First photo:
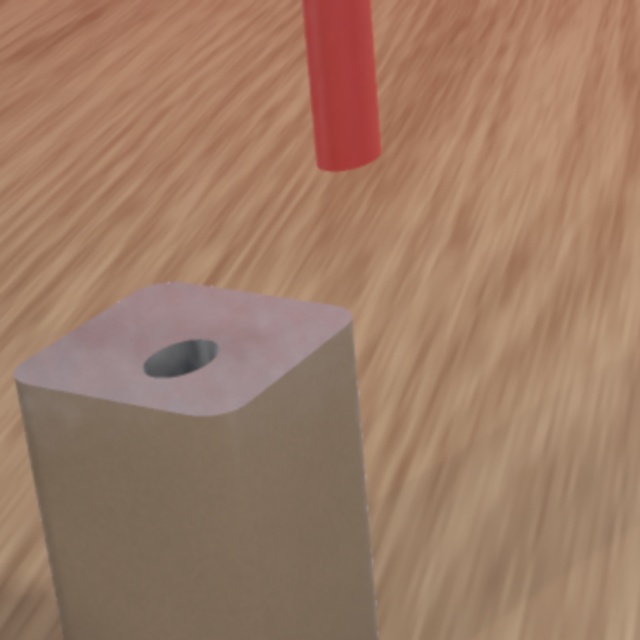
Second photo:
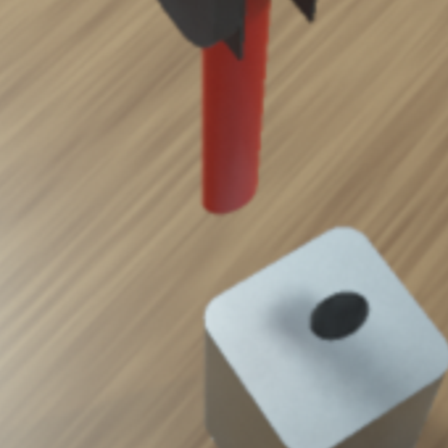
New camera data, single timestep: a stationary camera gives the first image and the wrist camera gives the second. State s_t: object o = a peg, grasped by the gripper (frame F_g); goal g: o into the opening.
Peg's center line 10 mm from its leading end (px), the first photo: (342, 69)
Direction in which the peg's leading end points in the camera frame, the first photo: [0.05, 0.88, 0.47]
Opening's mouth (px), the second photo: (339, 315)
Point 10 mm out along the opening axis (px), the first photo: (170, 280)
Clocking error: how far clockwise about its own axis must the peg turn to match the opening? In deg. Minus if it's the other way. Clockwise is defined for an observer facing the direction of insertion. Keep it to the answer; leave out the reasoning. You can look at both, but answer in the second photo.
2
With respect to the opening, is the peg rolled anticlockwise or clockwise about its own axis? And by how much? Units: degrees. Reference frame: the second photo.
2 deg anticlockwise
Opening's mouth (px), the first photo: (181, 358)
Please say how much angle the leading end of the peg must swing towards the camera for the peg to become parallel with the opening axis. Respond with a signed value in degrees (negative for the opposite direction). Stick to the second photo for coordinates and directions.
0
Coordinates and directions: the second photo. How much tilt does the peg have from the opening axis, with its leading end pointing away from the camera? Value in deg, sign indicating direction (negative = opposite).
0
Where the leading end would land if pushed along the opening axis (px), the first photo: (364, 347)
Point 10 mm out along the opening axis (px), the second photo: (344, 290)
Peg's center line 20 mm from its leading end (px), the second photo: (232, 127)
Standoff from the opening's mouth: 23.4 mm
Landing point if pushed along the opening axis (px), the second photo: (227, 257)
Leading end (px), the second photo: (229, 192)
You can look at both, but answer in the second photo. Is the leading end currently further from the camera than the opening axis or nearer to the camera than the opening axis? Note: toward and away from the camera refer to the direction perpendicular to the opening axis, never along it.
Further
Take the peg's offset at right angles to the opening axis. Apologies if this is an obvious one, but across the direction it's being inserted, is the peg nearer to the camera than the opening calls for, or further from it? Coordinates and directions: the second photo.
further
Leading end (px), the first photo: (349, 157)
